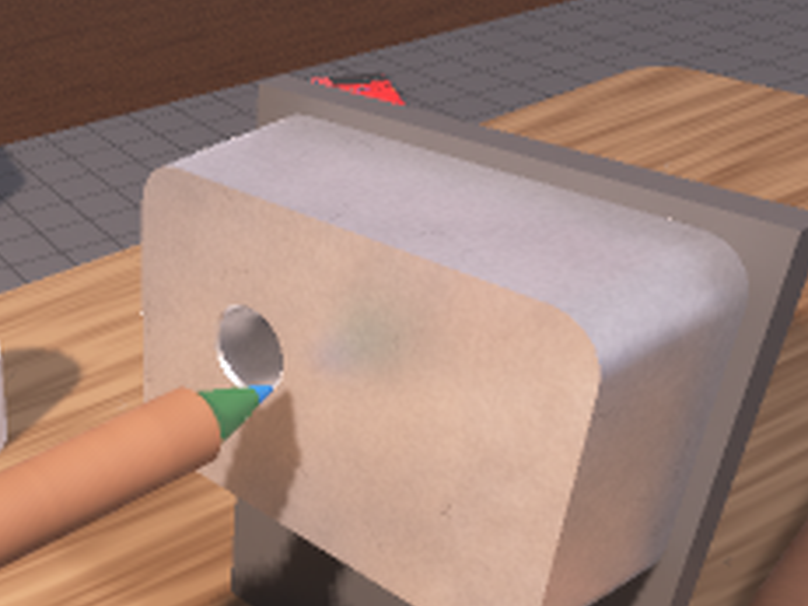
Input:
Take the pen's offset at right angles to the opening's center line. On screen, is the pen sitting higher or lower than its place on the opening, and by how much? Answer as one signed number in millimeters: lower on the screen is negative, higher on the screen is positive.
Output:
-5.7 mm
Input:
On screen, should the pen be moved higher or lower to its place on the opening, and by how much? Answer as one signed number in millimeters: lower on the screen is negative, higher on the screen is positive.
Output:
+5.7 mm
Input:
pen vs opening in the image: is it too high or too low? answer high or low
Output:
low
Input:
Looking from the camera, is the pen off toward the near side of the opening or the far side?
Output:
Near side
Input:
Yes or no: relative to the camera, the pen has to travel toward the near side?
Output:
No
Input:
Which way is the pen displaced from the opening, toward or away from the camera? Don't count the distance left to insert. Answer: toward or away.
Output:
toward
